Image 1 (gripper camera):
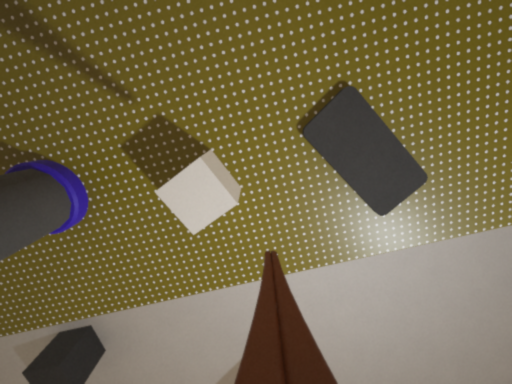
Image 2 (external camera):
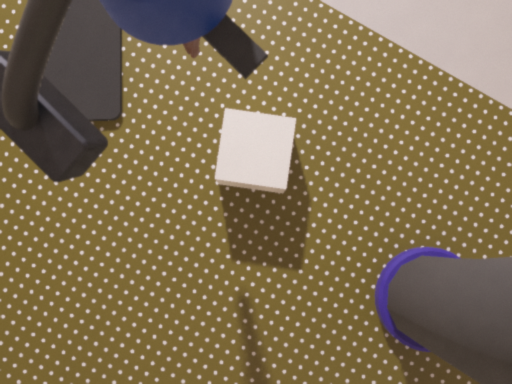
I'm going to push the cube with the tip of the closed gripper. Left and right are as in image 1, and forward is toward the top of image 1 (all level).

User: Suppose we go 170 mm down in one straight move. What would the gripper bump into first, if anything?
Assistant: The table
